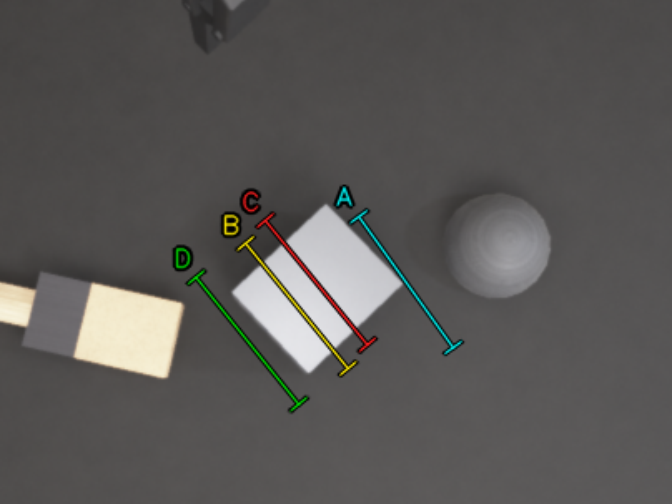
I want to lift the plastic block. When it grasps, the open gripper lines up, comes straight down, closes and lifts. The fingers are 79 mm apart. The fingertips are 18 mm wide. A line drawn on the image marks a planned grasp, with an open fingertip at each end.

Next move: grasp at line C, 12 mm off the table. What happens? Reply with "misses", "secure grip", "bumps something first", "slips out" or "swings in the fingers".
secure grip
